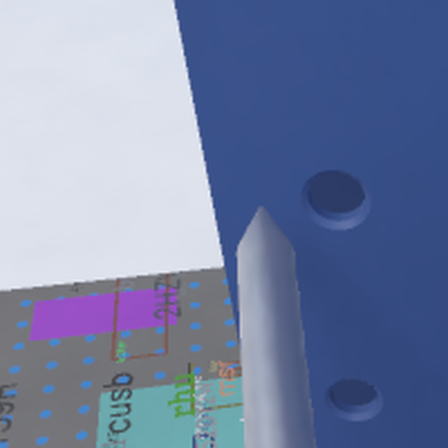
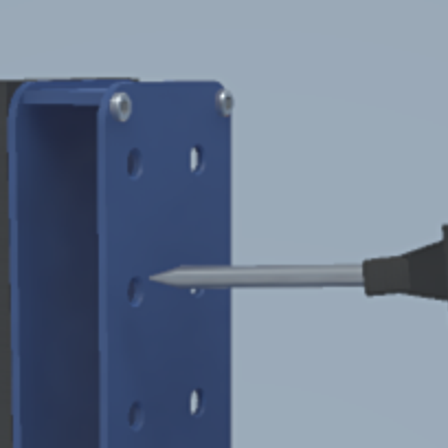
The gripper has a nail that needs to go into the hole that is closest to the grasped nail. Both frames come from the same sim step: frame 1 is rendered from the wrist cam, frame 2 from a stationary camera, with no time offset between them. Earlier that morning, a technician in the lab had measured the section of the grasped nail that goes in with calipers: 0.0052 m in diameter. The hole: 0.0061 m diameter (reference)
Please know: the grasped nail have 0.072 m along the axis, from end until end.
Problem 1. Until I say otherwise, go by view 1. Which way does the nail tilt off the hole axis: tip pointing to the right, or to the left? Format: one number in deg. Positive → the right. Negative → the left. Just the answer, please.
-10
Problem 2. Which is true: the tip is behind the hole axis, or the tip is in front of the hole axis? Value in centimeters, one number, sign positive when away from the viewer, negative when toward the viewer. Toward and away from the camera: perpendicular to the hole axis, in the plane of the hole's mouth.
-0.21
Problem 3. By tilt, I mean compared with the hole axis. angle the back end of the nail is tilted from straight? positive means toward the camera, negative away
+5°
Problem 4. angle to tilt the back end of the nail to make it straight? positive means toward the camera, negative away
-5°
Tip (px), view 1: [262, 210]
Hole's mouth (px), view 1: [335, 200]
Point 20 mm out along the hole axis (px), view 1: [316, 321]
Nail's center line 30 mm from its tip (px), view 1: [278, 414]
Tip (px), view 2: [149, 278]
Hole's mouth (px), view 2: [135, 291]
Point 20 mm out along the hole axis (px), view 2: [208, 295]
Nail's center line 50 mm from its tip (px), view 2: [352, 275]
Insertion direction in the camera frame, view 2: [-0.87, -0.12, 0.48]
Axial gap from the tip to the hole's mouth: 0.76 cm
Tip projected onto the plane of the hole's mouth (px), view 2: [122, 276]
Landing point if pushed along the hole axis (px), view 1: [272, 168]
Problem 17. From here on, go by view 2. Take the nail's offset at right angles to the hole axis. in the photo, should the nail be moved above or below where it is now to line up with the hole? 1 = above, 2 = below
2
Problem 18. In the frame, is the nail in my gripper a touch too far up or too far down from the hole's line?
up
